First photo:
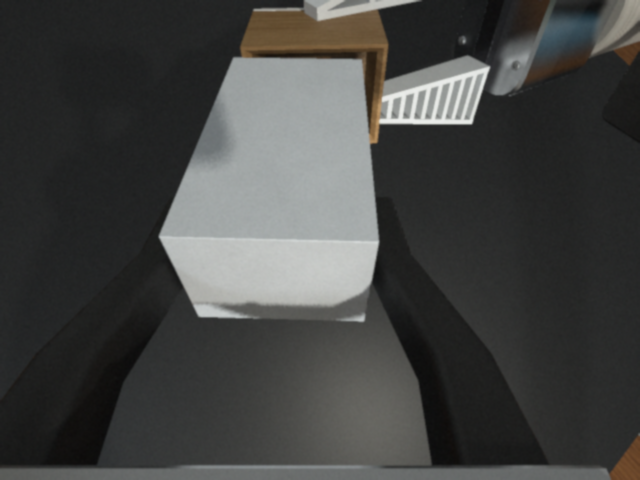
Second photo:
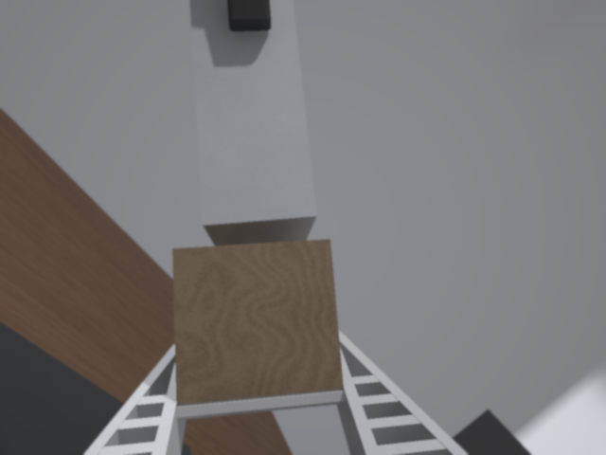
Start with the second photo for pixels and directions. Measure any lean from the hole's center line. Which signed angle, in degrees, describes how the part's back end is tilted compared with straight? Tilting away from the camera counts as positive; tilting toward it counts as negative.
+1.8°
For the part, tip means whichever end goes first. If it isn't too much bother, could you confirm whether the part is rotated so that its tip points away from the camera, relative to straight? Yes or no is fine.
No
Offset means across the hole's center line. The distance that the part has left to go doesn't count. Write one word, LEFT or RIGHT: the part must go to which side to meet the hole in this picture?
LEFT
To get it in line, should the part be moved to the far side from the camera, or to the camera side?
To the camera side, 6.1 mm.
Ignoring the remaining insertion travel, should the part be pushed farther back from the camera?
No.
